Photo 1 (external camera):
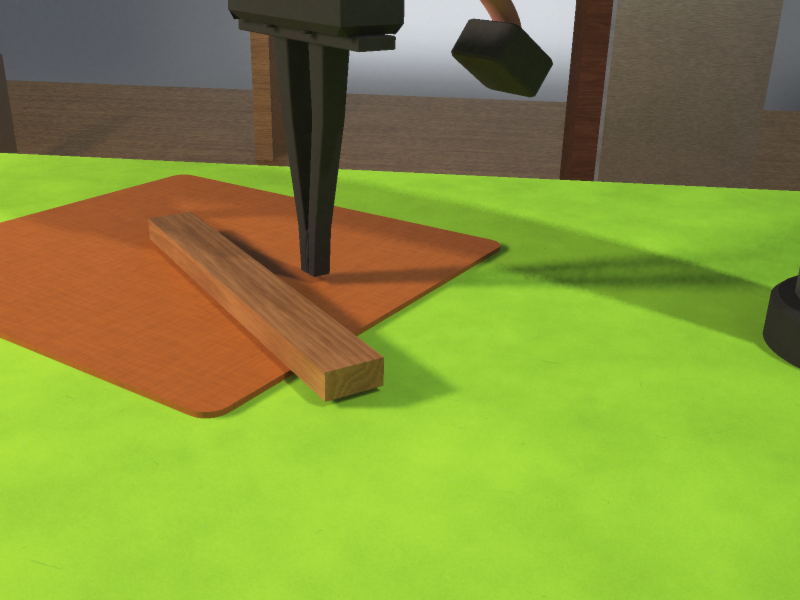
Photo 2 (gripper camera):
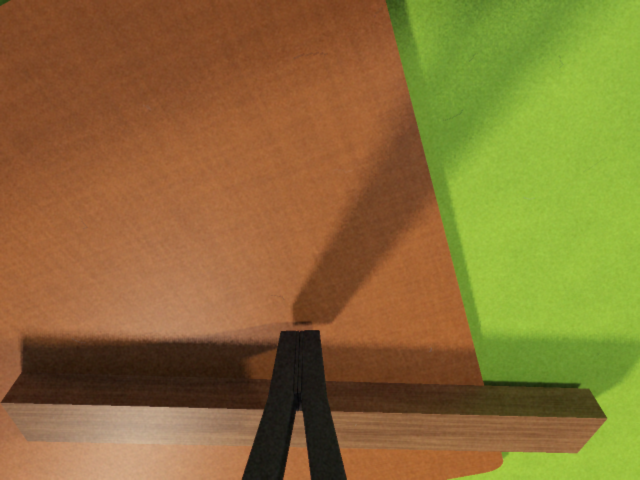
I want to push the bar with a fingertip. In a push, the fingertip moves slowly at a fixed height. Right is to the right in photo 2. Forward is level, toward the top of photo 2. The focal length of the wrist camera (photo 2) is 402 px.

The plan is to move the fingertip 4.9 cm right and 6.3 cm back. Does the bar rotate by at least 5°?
Yes

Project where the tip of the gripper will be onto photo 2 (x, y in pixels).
[416, 433]

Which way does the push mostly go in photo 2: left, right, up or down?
right

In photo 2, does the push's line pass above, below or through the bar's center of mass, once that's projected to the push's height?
Above it
